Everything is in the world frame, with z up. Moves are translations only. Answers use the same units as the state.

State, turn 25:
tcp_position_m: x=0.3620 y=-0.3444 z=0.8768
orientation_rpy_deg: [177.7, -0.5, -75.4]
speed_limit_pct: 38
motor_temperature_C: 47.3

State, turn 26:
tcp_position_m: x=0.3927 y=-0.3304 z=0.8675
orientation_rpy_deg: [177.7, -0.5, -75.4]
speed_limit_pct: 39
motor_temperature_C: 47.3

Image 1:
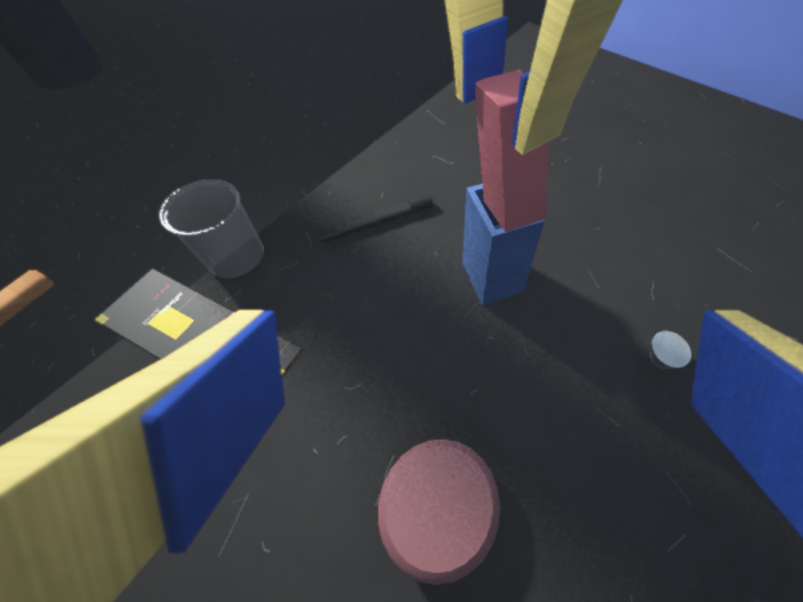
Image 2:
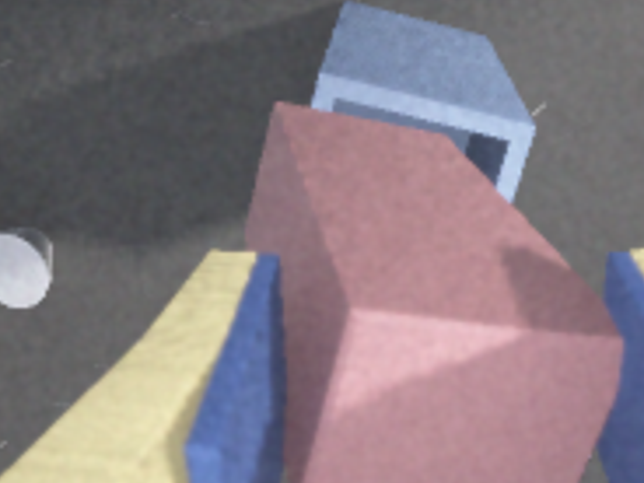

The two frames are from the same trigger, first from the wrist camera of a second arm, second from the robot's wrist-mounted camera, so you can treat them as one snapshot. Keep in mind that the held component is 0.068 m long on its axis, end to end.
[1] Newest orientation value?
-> [177.7, -0.5, -75.4]
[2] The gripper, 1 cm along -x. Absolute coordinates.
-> x=0.3827 y=-0.3304 z=0.8675
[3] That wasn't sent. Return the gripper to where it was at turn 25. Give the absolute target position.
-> x=0.3620 y=-0.3444 z=0.8768
